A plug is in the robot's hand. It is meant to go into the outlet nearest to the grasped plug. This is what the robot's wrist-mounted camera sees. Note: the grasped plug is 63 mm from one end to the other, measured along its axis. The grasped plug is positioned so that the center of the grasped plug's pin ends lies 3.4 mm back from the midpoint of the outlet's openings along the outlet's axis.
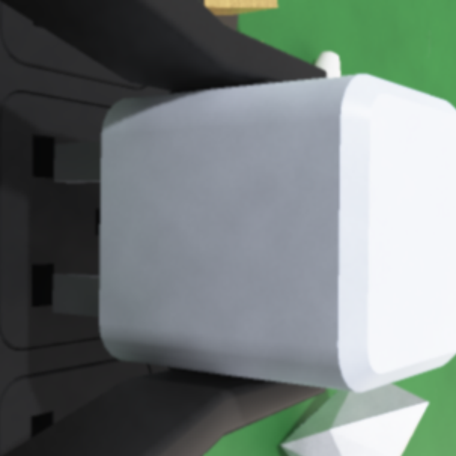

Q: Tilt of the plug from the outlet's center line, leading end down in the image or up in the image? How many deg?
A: 0°
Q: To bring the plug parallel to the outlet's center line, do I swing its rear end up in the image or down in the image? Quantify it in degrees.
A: 0°
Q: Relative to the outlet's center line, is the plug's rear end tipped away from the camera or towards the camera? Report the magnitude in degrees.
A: 2° towards
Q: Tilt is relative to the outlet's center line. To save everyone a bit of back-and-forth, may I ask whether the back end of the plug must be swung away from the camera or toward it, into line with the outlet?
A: Away
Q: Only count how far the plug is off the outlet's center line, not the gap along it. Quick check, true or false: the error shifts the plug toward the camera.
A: False
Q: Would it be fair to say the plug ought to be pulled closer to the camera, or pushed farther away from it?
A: pulled
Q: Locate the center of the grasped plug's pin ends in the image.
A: (101, 228)
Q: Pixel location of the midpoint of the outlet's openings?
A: (83, 221)
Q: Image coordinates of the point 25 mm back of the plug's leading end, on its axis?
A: (210, 230)
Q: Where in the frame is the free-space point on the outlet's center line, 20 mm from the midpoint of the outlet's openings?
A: (169, 221)
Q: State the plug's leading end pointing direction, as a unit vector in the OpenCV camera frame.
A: [-0.83, -0.01, 0.55]
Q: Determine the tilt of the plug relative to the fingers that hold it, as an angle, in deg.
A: 91
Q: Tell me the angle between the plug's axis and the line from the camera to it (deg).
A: 44
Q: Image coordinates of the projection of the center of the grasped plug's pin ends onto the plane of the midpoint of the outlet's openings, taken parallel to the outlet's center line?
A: (88, 228)
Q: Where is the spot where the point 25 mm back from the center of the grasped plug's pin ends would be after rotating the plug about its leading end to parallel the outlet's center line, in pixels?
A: (214, 228)
